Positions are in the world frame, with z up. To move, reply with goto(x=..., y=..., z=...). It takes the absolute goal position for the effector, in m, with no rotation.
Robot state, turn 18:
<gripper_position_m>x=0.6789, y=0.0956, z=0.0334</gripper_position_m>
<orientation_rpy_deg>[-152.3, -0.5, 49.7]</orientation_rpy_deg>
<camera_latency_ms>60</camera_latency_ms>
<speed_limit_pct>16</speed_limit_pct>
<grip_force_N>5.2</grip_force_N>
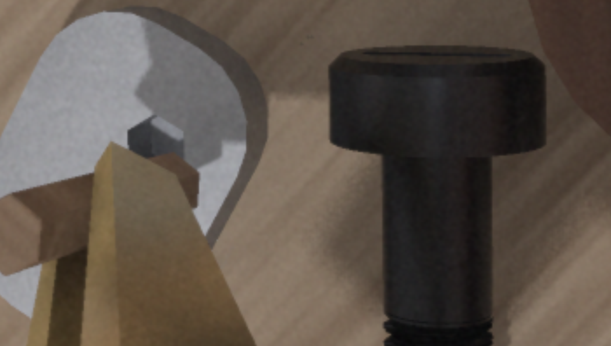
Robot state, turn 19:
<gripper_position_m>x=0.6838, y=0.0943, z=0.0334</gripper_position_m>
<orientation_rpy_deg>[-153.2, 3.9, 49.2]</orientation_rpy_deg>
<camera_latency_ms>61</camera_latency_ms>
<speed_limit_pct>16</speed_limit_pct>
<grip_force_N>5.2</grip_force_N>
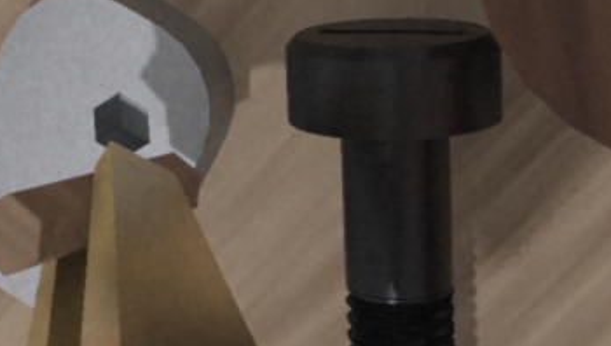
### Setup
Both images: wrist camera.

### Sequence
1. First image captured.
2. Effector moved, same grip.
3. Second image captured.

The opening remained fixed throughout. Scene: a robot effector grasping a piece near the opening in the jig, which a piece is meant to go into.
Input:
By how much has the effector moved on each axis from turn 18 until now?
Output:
x=0.0049, y=-0.0013, z=0.0000
